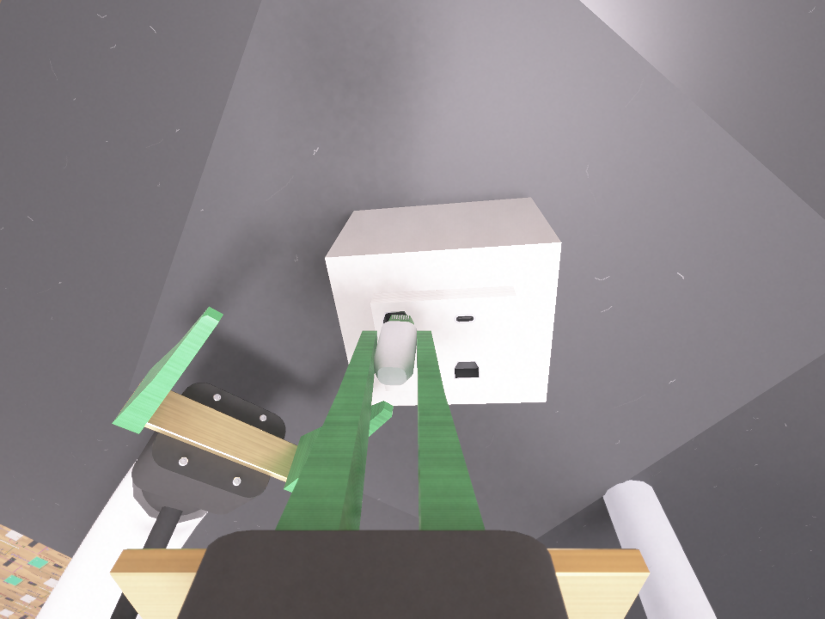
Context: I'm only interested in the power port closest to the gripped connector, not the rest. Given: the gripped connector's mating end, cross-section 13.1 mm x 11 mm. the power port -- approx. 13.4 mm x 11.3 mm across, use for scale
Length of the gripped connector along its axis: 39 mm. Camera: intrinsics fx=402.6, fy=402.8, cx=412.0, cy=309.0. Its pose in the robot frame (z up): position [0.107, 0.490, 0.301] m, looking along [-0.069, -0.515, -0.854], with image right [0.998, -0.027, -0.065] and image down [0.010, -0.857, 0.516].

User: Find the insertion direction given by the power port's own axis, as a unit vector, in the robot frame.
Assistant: [0.00, 0.00, -1.00]

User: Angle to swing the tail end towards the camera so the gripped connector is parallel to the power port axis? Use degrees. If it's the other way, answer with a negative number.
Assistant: 2

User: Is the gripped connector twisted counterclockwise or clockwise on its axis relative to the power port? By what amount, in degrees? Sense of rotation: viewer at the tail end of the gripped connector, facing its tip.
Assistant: clockwise, 6 degrees

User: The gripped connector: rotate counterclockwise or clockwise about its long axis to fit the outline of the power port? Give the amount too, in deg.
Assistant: counterclockwise, 6 degrees

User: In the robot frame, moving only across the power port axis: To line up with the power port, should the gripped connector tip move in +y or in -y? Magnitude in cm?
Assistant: -y, 0.32 cm

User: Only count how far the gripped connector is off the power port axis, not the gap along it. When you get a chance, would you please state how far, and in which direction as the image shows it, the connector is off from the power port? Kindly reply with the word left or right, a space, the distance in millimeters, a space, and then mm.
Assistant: right 2.7 mm

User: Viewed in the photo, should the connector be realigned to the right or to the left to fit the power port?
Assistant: Left

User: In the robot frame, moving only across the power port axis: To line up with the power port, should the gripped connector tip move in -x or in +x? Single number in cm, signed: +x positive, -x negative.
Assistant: -0.34

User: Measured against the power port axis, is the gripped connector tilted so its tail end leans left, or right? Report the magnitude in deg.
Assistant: 0 degrees

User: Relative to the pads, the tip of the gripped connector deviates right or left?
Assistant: right

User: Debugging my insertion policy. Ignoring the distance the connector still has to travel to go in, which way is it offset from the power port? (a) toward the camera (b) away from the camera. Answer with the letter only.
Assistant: a

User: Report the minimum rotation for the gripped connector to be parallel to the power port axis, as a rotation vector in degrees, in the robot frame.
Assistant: [-2, 1, 0]

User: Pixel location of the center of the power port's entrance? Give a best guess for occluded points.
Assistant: (396, 321)

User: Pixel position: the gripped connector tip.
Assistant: (401, 323)

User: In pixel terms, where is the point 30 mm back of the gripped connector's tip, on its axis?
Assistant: (394, 363)

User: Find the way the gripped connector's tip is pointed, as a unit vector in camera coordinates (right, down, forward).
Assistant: [0.08, -0.55, 0.83]

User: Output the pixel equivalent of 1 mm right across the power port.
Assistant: 1.9

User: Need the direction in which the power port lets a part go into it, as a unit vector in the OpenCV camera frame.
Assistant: [0.06, -0.52, 0.85]

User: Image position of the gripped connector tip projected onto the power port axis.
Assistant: (394, 329)

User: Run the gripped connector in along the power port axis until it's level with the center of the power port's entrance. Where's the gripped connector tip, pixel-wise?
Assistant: (402, 316)

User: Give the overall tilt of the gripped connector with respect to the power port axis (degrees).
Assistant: 2 degrees
